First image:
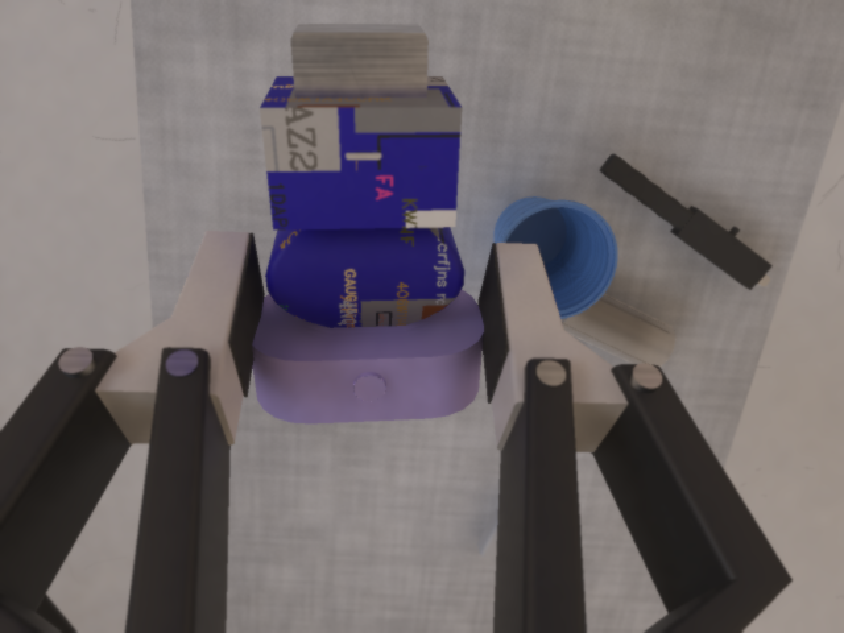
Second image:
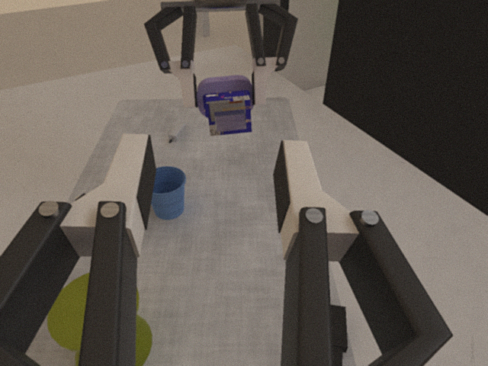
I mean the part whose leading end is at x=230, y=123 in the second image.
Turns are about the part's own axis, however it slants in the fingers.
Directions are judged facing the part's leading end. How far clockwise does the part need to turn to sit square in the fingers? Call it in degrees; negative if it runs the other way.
3
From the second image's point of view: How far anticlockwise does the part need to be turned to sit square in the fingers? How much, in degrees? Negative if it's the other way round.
-3
